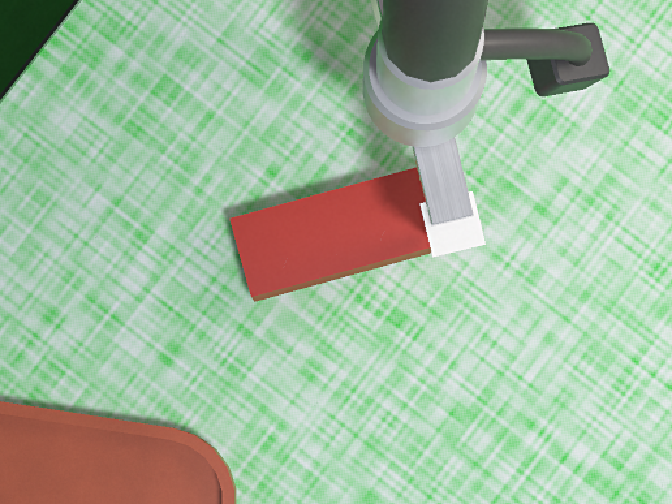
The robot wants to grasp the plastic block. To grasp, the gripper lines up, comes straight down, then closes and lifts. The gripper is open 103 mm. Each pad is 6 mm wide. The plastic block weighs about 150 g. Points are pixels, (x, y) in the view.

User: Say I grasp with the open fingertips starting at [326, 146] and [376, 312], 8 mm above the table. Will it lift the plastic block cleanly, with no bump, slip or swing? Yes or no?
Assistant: Yes
